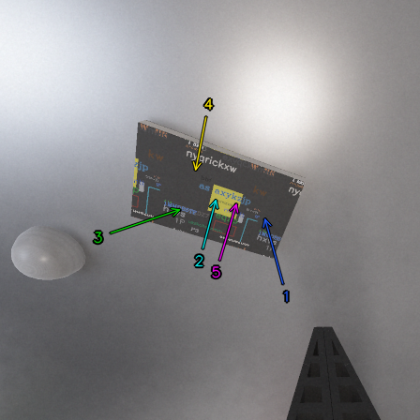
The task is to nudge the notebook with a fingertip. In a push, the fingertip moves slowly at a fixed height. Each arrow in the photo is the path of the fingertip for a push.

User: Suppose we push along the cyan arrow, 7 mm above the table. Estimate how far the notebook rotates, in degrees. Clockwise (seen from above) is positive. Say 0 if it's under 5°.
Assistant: 0
